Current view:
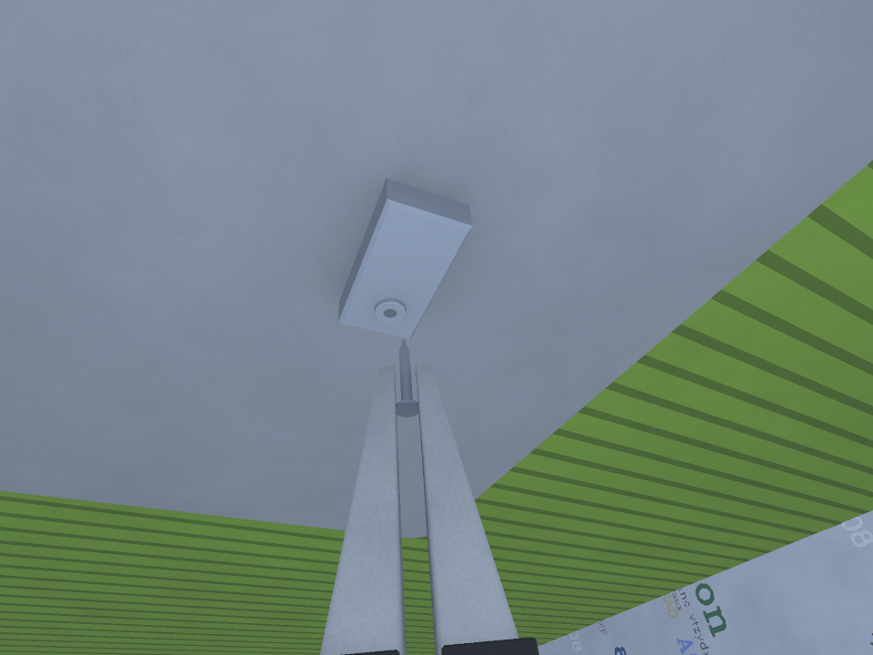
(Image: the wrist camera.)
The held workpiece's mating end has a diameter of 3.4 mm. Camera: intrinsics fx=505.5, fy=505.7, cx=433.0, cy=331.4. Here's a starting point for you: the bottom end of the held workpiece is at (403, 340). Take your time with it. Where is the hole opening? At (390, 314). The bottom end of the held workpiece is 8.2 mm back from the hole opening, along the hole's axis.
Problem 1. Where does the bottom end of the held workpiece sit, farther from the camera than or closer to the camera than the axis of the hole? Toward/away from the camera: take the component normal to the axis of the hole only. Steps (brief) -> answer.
Tip at (403, 340), hole at (390, 314)
Gap along the axis ≈ 8.2 mm
Pushed straight in, it lands at (402, 322)
Its miss has a component of 8.5 px farther from the camera
Scale that way ≈ 2.1 px/mm
Offset = 8.5 / 2.1 = 4.0 mm
Answer: farther
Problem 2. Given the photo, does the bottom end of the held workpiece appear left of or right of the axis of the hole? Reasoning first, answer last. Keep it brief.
Tip at (403, 340), hole at (390, 314)
Gap along the axis ≈ 8.2 mm
Pushed straight in, it lands at (402, 322)
Its miss has a component of 12.0 px right
Scale that way ≈ 2.97 px/mm
Offset = 12.0 / 2.97 = 4.0 mm
Answer: right
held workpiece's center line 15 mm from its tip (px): (405, 375)
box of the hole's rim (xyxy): [384, 309, 396, 318]
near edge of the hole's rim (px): (390, 309)
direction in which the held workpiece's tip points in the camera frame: [-0.08, -0.73, 0.68]
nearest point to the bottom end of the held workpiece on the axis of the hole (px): (390, 332)
